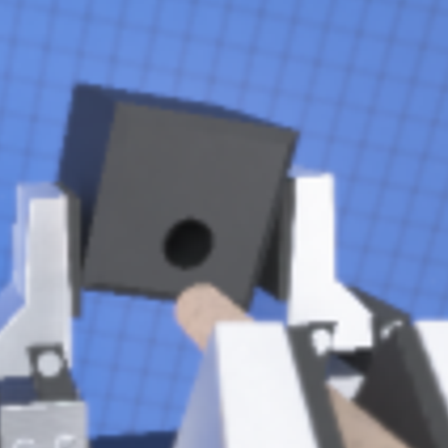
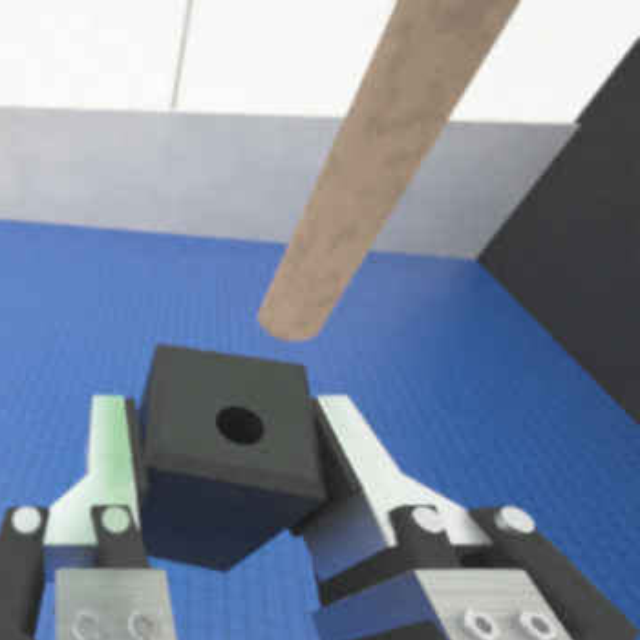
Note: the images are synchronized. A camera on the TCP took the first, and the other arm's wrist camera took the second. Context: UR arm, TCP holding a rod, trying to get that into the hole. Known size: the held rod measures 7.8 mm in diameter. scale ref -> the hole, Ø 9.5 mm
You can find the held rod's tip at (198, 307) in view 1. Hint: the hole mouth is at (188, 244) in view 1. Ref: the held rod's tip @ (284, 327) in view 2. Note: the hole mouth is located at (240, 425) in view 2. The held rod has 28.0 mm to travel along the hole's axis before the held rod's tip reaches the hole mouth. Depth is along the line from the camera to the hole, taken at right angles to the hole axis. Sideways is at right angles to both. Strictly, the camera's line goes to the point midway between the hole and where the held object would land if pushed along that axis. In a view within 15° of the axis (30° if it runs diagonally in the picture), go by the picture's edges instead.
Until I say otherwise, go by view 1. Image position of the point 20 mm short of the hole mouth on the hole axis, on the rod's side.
(218, 272)

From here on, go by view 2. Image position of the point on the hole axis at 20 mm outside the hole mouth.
(288, 352)

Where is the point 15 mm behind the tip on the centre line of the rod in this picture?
(345, 211)

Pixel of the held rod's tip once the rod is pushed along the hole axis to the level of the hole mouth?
(216, 438)

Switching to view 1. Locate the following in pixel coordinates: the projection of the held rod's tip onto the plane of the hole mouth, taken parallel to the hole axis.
(158, 263)

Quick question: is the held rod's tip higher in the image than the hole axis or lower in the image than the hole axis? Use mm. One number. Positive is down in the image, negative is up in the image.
+3.6

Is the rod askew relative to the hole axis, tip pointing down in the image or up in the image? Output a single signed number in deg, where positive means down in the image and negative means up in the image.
+4

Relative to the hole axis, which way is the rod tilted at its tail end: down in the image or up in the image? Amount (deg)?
4° up

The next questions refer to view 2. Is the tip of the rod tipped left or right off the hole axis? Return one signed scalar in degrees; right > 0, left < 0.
+4

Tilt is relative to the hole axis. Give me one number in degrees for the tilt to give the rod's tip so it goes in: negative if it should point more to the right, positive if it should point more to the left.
+4°

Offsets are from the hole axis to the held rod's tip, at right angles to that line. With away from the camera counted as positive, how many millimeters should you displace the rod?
5.9 mm

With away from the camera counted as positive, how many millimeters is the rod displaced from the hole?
-5.9 mm

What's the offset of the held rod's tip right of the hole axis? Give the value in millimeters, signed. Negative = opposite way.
-2.3

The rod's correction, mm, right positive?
2.3 mm
